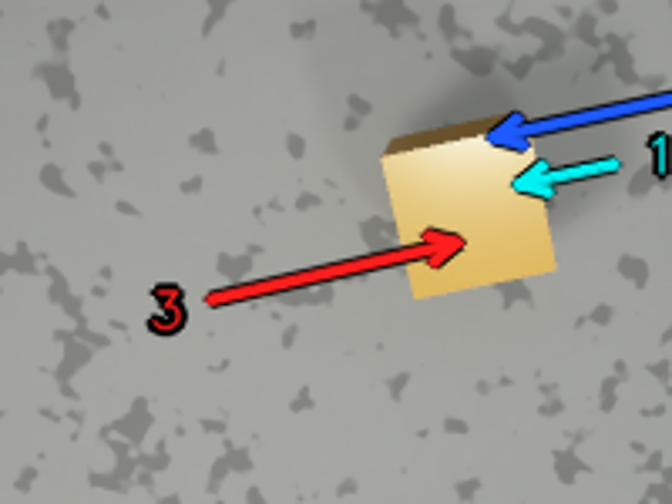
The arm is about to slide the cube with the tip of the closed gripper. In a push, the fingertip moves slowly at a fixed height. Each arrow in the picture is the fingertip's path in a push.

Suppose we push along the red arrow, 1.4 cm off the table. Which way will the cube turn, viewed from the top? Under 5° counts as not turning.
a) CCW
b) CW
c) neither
a
